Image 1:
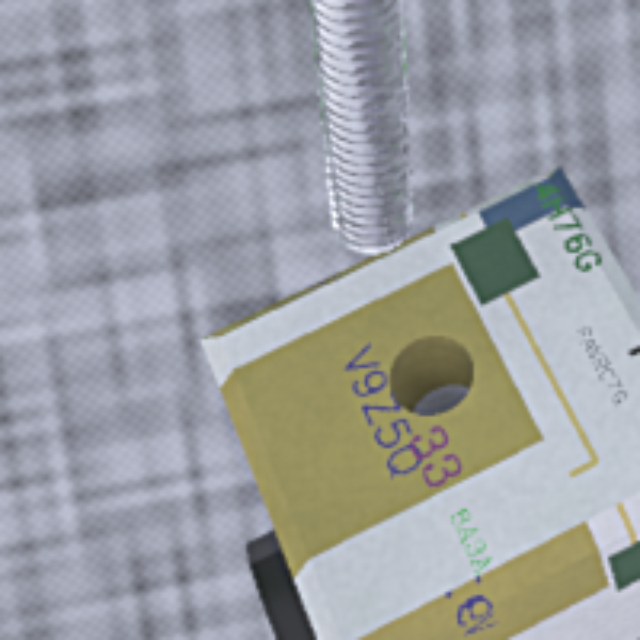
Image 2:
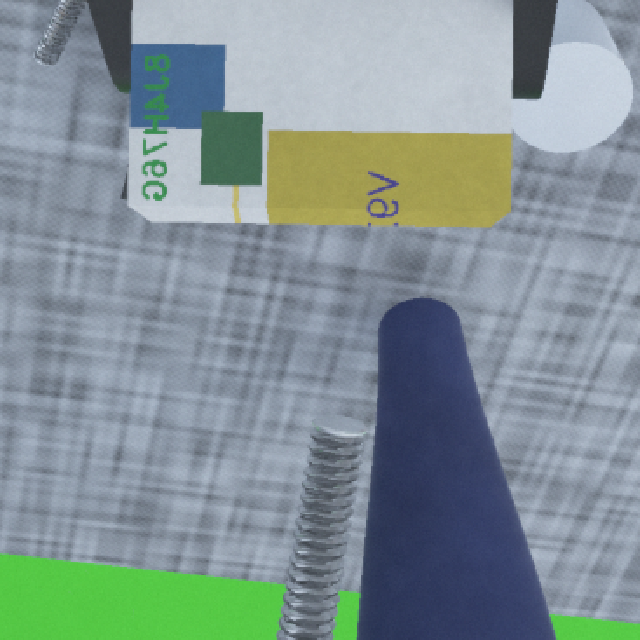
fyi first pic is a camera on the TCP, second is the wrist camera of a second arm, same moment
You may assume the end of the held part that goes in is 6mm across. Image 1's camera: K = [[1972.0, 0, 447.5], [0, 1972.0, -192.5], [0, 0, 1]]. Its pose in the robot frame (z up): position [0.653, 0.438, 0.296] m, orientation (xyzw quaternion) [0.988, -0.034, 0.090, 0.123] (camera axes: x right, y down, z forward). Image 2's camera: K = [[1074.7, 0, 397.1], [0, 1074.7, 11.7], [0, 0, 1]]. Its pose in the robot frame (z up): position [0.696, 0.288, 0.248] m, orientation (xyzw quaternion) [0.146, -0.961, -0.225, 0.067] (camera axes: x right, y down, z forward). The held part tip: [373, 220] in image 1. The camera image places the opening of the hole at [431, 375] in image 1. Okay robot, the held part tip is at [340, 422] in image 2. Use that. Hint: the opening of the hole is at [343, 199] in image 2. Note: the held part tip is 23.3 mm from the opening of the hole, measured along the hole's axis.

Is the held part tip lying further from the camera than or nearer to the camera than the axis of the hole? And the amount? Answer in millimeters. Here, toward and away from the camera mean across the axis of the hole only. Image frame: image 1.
0 mm

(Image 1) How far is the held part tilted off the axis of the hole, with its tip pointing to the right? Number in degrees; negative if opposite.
-9

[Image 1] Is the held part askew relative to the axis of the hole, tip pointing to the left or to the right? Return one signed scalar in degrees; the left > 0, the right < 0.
9
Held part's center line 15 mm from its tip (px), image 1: [363, 97]
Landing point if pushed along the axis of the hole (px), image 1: [431, 375]
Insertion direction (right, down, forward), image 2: [0.01, -1.00, 0.04]
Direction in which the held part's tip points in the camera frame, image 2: [0.16, -0.98, 0.09]
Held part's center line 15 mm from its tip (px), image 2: [315, 569]
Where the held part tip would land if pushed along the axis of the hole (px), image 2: [343, 199]
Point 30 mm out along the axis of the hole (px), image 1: [353, 168]
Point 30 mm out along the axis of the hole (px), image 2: [339, 487]
